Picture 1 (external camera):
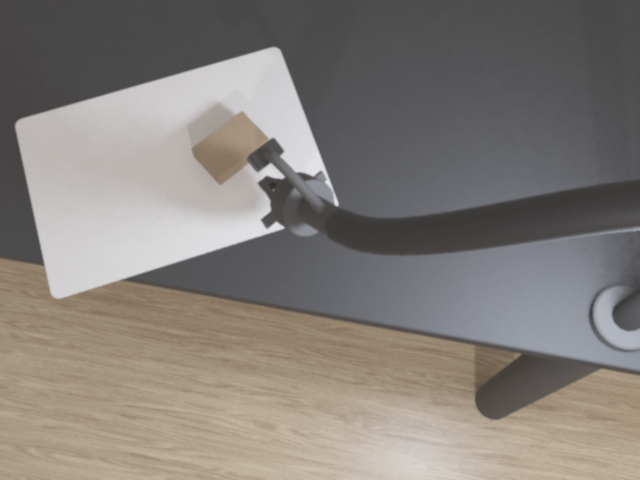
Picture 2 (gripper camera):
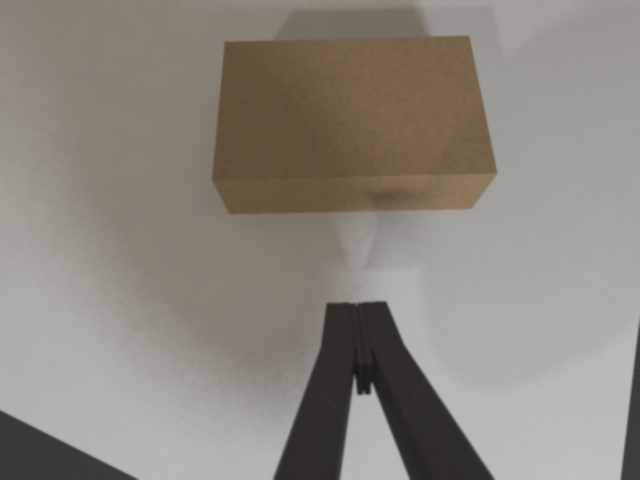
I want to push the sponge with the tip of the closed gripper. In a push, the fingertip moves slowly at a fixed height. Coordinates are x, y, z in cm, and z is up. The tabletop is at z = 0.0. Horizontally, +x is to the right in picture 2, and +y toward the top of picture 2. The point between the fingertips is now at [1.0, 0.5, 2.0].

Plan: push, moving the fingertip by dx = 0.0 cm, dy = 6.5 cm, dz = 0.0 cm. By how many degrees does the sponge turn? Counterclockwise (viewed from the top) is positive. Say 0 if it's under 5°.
0

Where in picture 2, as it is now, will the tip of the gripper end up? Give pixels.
[351, 141]

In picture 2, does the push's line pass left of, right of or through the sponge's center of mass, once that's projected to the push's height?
Through it
